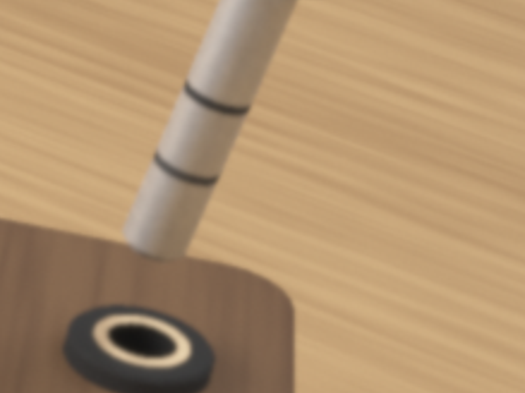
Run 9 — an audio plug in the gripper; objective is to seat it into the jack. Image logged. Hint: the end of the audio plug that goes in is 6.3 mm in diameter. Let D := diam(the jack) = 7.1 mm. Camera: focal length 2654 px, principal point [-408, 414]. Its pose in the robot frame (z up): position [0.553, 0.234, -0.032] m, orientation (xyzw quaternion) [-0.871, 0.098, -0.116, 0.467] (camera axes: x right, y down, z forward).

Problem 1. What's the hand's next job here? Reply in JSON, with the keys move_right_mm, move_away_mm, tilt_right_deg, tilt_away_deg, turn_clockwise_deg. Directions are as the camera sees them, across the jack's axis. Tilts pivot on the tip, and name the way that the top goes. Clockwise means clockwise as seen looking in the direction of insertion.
{"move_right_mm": 1.4, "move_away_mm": 0.6, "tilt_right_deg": -8, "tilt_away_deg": -2, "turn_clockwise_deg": 0}

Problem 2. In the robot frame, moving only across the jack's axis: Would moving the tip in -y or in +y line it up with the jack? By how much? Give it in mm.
0.2 mm -y

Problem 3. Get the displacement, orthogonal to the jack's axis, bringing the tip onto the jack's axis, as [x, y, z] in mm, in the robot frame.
[1.5, -0.2, 0.0]

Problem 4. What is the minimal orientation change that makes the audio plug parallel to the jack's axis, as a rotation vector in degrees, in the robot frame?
[-3, -8, 0]

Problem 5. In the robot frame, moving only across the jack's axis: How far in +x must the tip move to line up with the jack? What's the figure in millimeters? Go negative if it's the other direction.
1.5

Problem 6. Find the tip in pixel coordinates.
[150, 249]

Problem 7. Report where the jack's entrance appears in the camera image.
[142, 340]

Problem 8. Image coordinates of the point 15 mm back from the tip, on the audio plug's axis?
[210, 112]

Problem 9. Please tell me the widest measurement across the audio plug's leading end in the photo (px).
47

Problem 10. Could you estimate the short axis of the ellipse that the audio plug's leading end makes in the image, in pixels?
20

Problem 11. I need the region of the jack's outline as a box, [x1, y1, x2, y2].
[106, 322, 177, 360]

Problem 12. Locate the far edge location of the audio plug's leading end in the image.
[153, 239]

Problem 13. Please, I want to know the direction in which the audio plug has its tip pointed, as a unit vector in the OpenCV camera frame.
[-0.25, 0.81, 0.53]

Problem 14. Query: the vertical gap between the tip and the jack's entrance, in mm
10.2

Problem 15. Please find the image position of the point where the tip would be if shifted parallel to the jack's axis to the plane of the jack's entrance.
[127, 340]

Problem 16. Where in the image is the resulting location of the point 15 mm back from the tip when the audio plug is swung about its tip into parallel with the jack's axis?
[187, 107]
